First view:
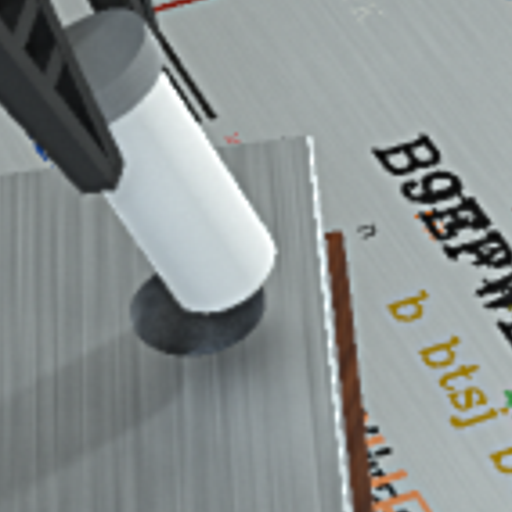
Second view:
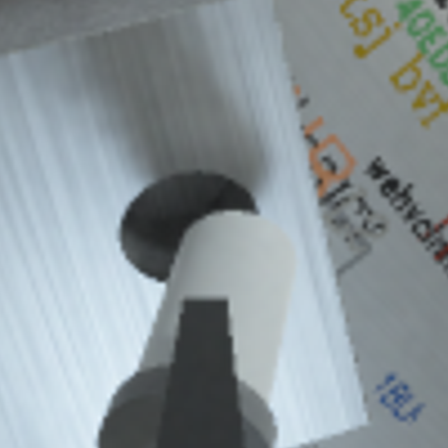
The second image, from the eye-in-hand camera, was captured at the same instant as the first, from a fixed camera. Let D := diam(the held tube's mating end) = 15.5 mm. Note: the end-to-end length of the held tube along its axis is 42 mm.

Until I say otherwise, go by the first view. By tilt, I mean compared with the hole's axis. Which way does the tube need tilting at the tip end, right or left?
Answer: Left
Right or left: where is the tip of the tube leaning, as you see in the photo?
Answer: right
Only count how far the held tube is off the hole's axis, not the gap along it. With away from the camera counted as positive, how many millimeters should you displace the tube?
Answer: 2.0 mm
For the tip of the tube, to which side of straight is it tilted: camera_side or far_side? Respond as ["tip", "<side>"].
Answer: ["tip", "camera_side"]
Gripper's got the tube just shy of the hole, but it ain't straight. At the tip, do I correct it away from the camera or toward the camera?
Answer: Away
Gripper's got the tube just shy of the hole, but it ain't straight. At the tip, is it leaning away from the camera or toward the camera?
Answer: Toward
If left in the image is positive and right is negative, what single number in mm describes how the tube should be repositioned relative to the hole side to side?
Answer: +5.0 mm
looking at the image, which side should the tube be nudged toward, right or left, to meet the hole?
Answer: left
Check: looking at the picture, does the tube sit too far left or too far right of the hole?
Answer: Too far right
